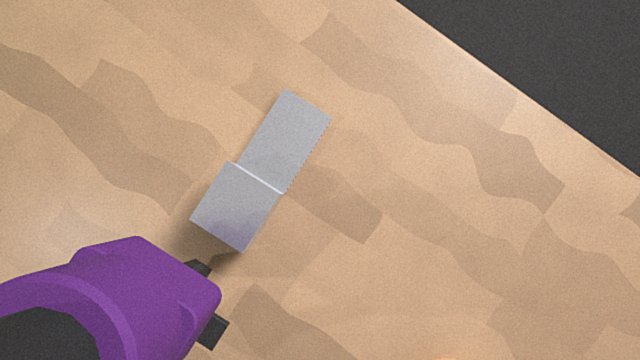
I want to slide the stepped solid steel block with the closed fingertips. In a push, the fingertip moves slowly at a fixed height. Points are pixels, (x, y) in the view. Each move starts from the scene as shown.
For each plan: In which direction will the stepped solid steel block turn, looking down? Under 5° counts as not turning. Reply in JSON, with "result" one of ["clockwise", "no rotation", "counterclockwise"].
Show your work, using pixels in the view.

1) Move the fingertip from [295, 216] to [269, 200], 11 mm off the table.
Center of mass: [251, 189]
The line of the push goes through the center of mass.
That leaves almost no lever to turn it.
Answer: {"result": "no rotation"}

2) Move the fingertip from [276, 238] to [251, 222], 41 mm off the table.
Center of mass: [251, 189]
Looking along the push, its line passes 21 mm left of the center of mass.
Pushing on the left turns it clockwise.
Answer: {"result": "clockwise"}

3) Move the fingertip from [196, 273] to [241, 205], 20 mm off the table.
Center of mass: [251, 189]
The line of the push goes through the center of mass.
That leaves almost no lever to turn it.
Answer: {"result": "no rotation"}

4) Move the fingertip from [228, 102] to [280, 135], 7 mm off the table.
Center of mass: [251, 189]
Looking along the push, its line passes 55 mm left of the center of mass.
Pushing on the left turns it clockwise.
Answer: {"result": "clockwise"}

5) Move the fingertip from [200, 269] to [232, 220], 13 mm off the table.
Center of mass: [251, 189]
Looking along the push, its line passes 1 mm left of the center of mass.
That leaves almost no lever to turn it.
Answer: {"result": "no rotation"}

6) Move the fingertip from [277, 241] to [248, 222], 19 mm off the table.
Center of mass: [251, 189]
Looking along the push, its line passes 26 mm left of the center of mass.
Pushing on the left turns it clockwise.
Answer: {"result": "clockwise"}
